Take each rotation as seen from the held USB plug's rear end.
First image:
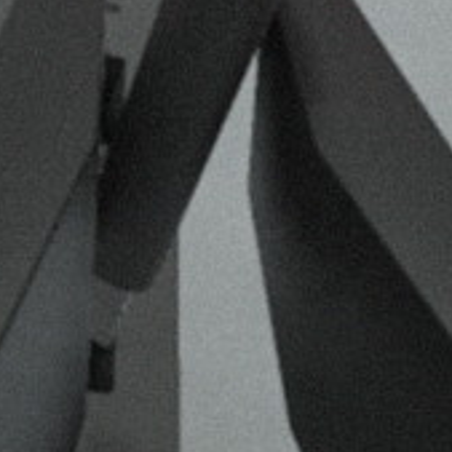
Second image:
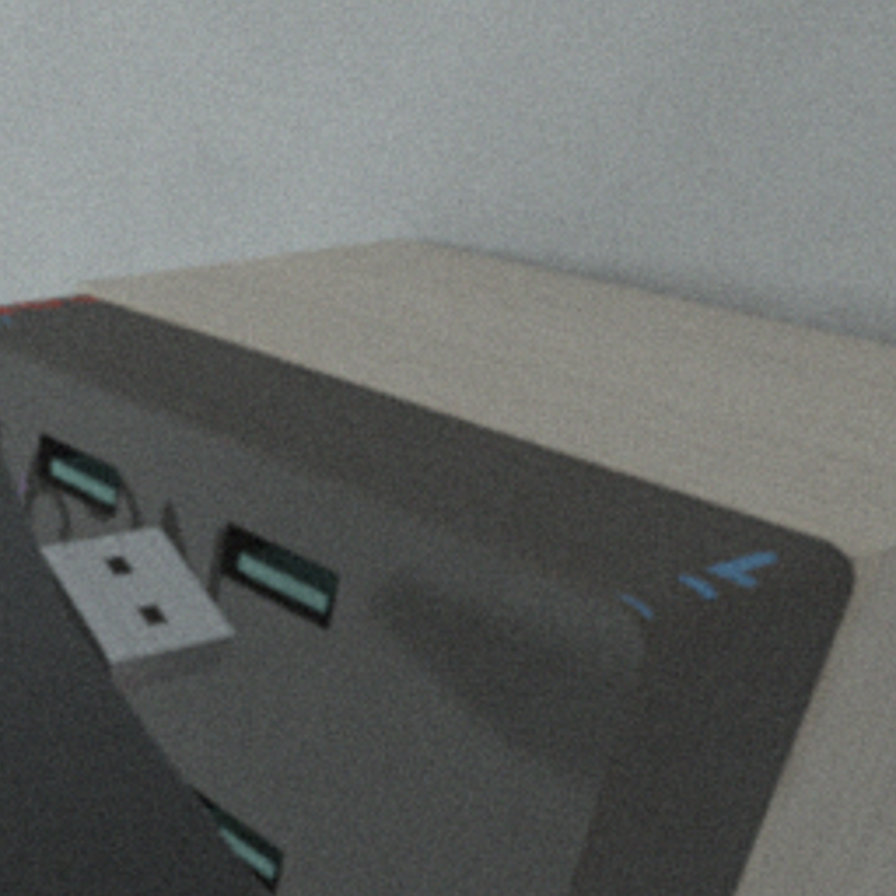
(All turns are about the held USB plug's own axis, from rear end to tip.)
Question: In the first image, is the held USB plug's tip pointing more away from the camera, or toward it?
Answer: Away

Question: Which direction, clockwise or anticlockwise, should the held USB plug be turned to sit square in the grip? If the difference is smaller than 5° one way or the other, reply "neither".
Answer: Anticlockwise
